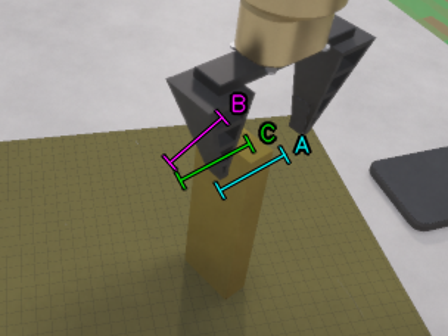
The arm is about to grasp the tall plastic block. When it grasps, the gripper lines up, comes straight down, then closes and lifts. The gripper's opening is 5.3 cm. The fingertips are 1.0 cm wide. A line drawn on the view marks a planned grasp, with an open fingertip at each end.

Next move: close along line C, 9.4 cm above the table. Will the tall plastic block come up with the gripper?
Yes.
